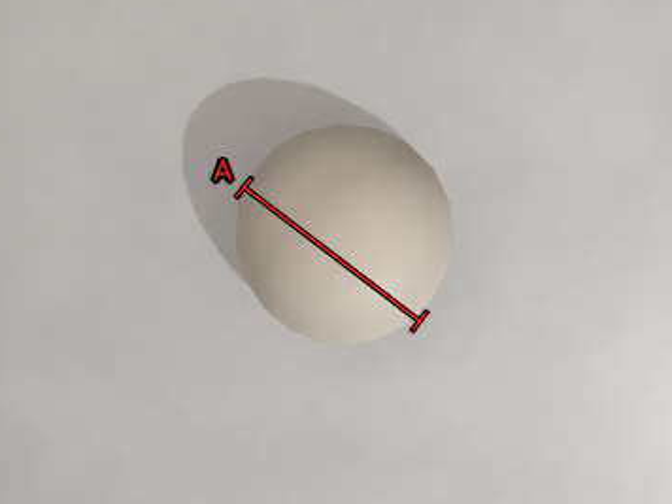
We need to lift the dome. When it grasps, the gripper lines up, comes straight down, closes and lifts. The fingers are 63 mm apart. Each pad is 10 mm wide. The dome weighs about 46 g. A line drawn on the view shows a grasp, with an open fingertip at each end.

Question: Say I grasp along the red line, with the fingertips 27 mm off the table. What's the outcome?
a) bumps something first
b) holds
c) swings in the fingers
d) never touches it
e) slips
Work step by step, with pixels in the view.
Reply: Open fingertips: [244, 187] and [419, 321]
Way in: clear.
The fingers overlap it by 6 mm from their tips.
They meet a corner or a slope.
That's too steep for friction to hold.
Answer: e
